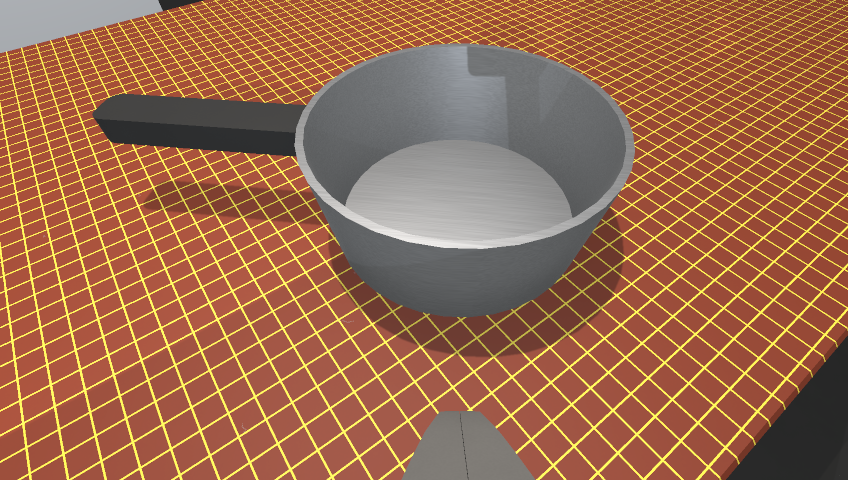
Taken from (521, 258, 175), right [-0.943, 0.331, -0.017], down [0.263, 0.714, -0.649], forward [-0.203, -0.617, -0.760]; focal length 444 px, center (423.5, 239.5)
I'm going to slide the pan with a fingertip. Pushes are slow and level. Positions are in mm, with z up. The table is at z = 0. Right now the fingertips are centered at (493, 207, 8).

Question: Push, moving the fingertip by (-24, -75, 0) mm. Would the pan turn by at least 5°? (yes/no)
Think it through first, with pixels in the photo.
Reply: The push goes from (459, 415) to (446, 251).
In the photo, it goes mostly up.
The center of mass is at (445, 183). Projected to the push's height, it's at (445, 203).
The push's line passes through the center of mass.
Pushing up, through the center of mass, slides it with almost no turn.
Answer: no

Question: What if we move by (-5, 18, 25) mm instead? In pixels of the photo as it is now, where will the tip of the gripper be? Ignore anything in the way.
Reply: (500, 438)
